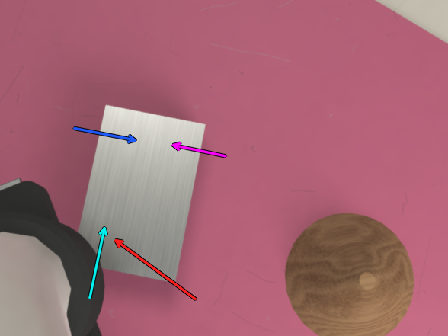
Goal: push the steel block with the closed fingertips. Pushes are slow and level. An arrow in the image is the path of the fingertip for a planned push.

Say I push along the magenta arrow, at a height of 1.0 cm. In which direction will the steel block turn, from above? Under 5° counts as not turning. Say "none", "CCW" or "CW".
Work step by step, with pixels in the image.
The push goes from (225, 156) to (173, 145).
In the image, it goes mostly left.
The center of mass is at (140, 194).
The push's line passes above the center of mass.
Pushing left, above the center of mass, turns it counterclockwise.
Answer: CCW
